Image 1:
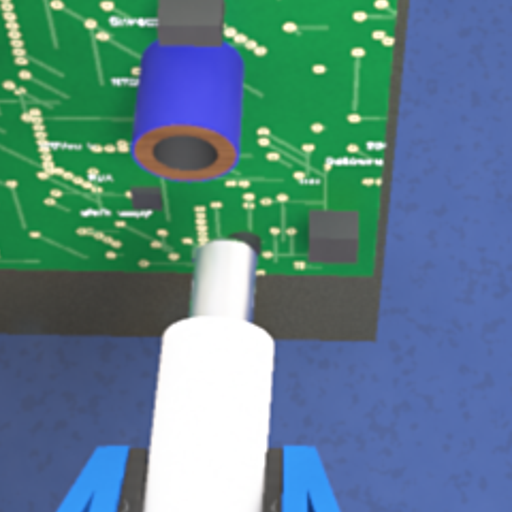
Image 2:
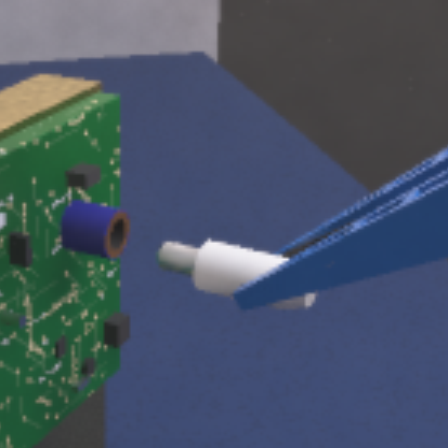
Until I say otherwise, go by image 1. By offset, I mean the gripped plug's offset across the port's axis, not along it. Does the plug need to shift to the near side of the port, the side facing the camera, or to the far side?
near

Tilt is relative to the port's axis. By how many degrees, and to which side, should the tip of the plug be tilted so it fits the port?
2° to the left

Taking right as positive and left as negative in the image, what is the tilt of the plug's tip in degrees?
2°

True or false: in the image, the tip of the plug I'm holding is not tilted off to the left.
True

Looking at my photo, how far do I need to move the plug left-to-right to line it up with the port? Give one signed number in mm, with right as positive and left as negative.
-6.6 mm

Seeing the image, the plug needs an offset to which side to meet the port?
The left
